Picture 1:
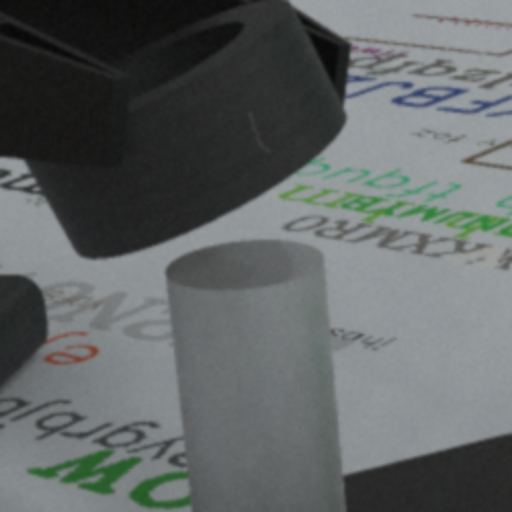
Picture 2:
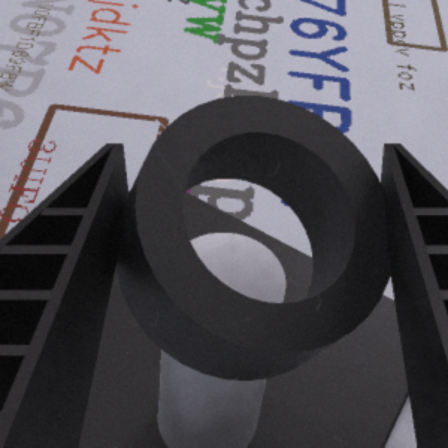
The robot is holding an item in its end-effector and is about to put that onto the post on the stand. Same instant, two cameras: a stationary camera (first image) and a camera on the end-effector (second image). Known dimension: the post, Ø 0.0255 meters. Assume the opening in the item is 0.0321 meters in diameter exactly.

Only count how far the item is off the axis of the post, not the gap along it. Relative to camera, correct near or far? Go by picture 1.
Near
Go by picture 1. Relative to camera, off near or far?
Far
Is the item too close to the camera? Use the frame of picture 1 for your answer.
No.
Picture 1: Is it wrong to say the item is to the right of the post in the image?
Yes
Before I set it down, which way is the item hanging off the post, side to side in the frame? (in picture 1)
Left
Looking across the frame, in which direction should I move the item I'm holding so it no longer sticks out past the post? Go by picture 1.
To the right.
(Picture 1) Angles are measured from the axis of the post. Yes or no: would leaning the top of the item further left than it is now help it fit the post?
no
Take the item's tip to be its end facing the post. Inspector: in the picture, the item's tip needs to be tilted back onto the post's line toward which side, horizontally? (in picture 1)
Left
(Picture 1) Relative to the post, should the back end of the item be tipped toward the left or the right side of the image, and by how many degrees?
Toward the right side, 22 degrees
